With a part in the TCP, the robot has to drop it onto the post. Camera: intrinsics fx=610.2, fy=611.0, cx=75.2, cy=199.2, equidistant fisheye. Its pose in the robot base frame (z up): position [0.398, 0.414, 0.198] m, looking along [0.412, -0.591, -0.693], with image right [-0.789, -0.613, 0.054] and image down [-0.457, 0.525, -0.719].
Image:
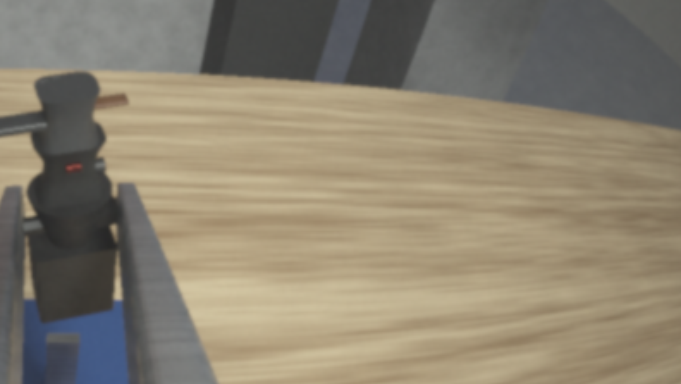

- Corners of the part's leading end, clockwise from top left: [31, 284], [101, 271], [114, 310], [40, 325]
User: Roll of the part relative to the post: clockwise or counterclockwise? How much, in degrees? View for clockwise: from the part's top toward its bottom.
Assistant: Counterclockwise, 11 deg
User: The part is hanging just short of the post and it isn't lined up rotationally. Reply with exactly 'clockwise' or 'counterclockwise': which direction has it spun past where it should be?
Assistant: counterclockwise
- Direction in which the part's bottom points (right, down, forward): [0.01, 0.71, 0.71]
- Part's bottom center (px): [72, 297]
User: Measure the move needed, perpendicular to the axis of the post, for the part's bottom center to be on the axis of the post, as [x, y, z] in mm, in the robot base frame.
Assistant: [0.5, 1.7, 0.0]
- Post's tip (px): [63, 337]
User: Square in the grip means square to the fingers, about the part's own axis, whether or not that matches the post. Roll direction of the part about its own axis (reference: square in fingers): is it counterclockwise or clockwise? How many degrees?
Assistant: Counterclockwise, 11 deg
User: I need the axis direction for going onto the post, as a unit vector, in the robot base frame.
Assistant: [0.00, 0.00, -1.00]
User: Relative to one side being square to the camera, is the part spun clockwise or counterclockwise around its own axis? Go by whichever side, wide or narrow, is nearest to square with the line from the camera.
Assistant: Counterclockwise
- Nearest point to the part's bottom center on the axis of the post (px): [66, 300]
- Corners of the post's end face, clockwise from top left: [46, 332], [79, 333], [80, 342], [46, 342]
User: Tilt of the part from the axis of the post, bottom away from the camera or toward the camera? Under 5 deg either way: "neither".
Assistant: neither
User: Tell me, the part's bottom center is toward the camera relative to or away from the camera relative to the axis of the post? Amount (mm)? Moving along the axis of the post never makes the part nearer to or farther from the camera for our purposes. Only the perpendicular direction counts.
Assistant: Away, 1 mm
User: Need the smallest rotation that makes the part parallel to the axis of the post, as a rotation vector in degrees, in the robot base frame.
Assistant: [3, -2, 0]
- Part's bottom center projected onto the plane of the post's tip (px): [69, 334]
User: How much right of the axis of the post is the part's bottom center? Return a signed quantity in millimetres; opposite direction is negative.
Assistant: 1
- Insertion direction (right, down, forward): [-0.05, 0.72, 0.69]
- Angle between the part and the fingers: 90 deg
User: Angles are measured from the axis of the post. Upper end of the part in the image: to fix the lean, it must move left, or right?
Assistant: right
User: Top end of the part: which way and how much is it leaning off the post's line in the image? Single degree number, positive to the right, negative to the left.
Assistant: -4°
